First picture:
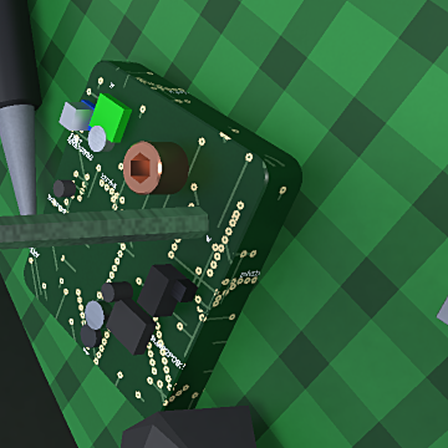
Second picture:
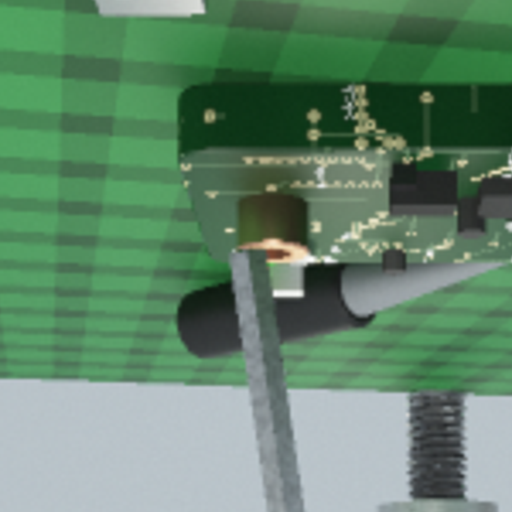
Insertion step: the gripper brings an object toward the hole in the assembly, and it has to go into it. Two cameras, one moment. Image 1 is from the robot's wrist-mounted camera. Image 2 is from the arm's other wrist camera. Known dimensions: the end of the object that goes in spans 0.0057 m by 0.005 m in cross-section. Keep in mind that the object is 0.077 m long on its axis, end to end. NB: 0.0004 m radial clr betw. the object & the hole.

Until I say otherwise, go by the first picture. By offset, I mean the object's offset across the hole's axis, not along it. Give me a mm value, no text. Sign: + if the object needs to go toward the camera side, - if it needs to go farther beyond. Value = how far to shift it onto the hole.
-22.4
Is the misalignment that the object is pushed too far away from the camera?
No
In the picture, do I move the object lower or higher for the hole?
Move it higher in the picture.
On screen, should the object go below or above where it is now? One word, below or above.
above
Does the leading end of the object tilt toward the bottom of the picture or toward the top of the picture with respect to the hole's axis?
up
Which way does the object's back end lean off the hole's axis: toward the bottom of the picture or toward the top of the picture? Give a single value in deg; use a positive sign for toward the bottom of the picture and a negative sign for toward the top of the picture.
2
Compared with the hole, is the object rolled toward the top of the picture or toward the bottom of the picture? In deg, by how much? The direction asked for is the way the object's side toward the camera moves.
0°
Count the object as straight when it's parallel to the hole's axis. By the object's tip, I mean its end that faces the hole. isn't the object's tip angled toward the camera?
yes
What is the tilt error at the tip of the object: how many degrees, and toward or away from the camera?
13° toward the camera
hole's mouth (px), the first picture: [140, 168]
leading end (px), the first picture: [201, 222]
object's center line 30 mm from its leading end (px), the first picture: [47, 230]
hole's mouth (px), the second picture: [273, 254]
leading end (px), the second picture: [247, 250]
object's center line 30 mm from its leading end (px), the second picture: [280, 470]
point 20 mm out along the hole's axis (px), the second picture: [272, 381]
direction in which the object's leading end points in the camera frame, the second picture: [-0.14, -0.99, -0.04]
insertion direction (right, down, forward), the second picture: [0.00, -0.99, 0.14]
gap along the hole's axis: 6.6 mm
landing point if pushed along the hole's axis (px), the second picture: [248, 202]
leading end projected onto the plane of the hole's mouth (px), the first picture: [228, 221]
